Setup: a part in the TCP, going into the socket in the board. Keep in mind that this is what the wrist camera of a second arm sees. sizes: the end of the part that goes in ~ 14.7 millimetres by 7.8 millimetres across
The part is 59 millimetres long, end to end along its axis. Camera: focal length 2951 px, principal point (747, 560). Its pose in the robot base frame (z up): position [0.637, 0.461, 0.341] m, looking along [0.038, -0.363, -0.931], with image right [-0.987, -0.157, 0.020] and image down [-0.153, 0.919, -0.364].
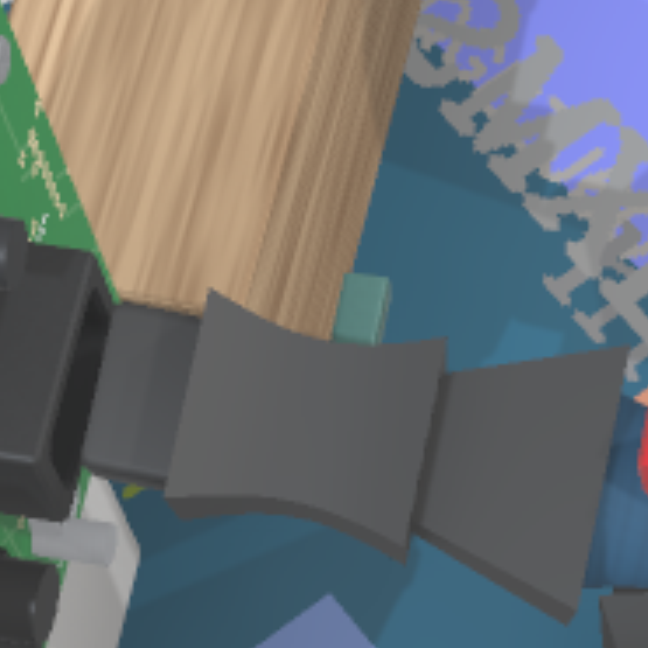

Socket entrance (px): (81, 388)
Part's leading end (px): (102, 388)
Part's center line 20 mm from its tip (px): (333, 435)
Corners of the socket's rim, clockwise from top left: (93, 286), (111, 330), (69, 490), (49, 450)
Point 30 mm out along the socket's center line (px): (426, 442)
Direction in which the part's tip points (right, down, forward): [-0.98, -0.20, -0.09]
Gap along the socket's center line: 1.8 mm
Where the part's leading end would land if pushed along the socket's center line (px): (82, 385)

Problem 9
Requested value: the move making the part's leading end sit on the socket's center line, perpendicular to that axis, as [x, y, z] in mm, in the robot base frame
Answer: [0.0, 0.3, 0.0]

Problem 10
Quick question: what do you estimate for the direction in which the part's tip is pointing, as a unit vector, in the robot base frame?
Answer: [0.99, 0.00, 0.13]

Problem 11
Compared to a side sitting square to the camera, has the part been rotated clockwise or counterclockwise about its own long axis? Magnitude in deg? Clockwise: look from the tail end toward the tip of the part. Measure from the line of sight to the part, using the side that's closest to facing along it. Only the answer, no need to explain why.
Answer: 7° clockwise

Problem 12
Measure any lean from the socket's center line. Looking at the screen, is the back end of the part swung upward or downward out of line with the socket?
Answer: downward

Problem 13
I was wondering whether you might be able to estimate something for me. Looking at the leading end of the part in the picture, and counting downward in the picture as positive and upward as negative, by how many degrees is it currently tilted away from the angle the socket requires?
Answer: -3°

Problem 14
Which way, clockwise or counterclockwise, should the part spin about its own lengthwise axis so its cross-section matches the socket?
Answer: Clockwise

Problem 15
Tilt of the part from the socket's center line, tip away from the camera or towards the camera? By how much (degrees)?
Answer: 7° towards

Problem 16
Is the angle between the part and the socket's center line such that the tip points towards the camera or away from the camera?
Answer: Towards
